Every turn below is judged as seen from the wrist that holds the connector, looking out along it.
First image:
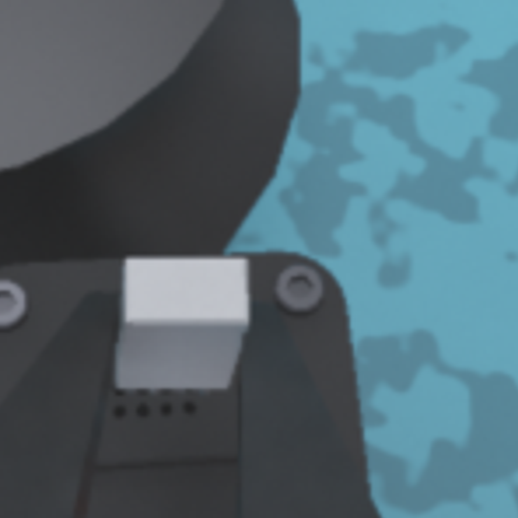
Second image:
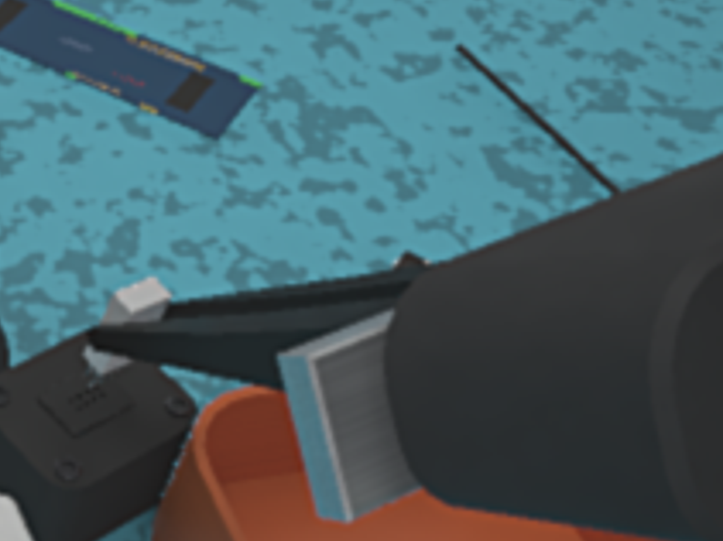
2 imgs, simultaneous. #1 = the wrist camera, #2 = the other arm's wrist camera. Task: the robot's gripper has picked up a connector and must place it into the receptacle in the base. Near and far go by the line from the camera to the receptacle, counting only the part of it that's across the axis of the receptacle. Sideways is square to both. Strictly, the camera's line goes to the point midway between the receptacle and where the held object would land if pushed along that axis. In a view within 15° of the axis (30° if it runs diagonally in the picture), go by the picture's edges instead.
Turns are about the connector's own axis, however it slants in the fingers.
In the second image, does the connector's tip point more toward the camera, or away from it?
away

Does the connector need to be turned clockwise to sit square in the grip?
yes
